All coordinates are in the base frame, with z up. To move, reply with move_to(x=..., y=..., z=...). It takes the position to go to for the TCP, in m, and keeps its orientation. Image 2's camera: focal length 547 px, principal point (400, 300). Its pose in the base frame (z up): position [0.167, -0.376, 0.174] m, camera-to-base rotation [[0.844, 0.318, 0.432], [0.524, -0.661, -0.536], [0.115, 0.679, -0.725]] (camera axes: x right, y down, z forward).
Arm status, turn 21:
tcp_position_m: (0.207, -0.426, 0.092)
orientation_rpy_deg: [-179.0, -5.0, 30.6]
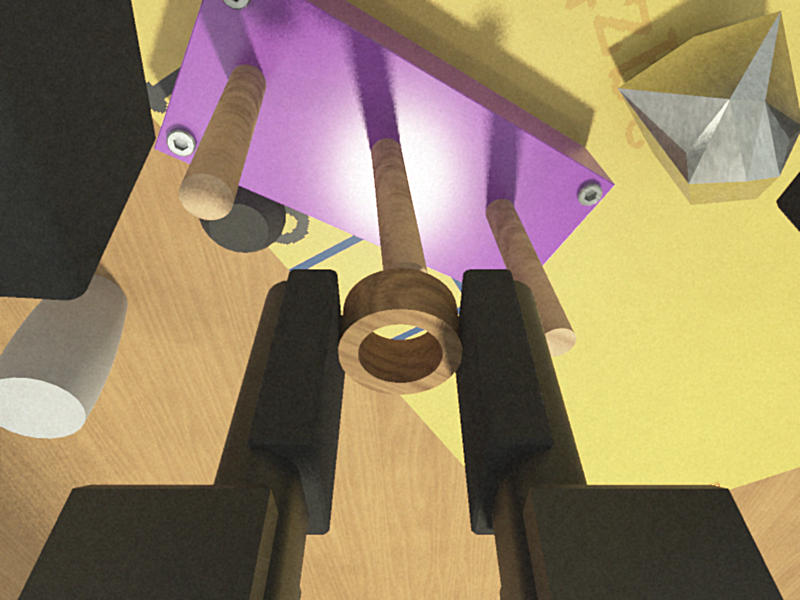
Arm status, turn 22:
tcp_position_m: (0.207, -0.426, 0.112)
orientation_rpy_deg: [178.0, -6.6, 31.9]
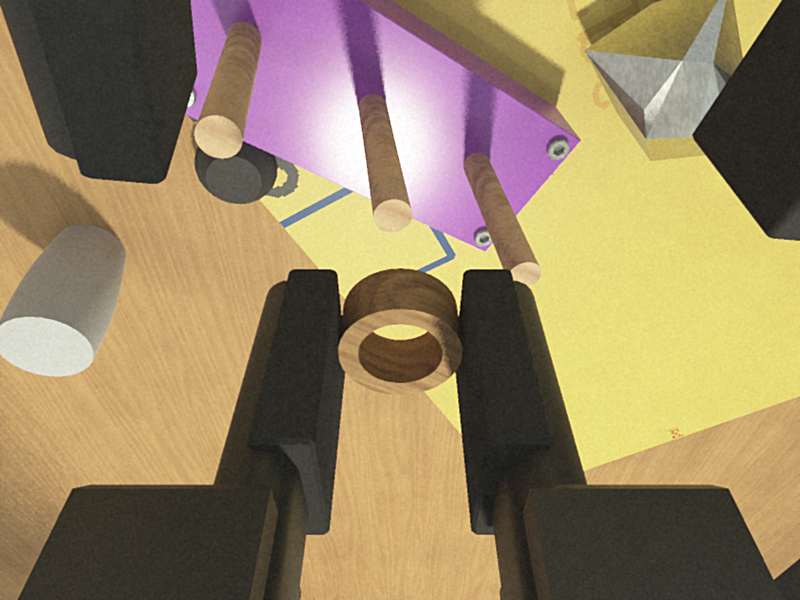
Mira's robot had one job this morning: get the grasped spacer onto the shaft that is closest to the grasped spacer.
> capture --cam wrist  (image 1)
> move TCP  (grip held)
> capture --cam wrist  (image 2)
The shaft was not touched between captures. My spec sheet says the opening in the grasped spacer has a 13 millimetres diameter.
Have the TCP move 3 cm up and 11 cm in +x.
move_to(x=0.317, y=-0.426, z=0.142)
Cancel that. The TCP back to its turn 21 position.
move_to(x=0.207, y=-0.426, z=0.092)
